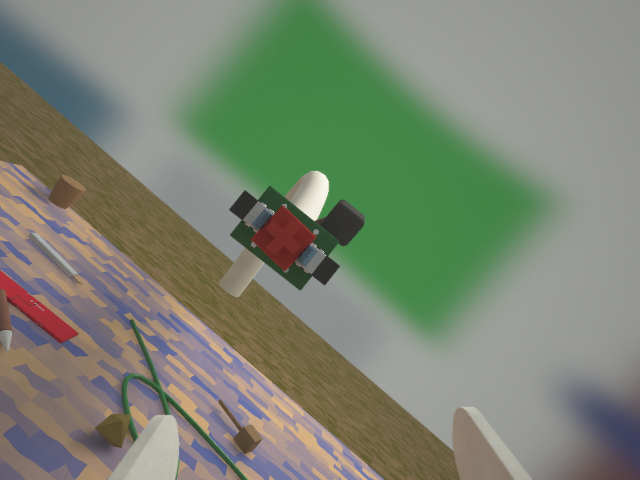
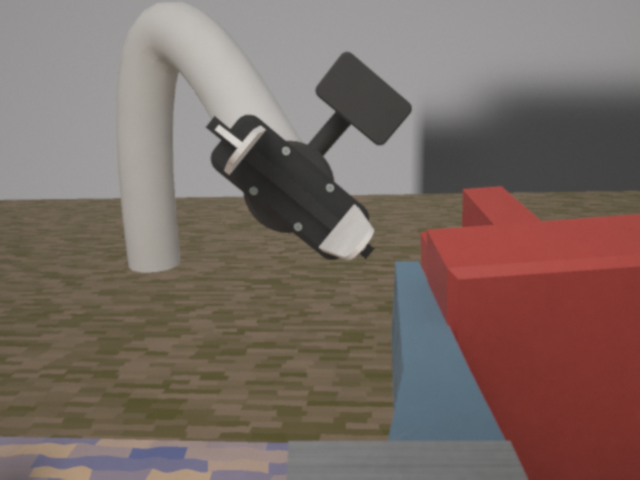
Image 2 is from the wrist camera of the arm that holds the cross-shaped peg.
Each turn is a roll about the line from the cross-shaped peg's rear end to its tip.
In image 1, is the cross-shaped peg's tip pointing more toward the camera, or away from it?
Toward
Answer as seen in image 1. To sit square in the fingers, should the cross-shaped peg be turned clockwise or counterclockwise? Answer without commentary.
Counterclockwise
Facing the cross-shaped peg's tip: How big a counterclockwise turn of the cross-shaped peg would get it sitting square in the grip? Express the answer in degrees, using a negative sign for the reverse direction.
+5
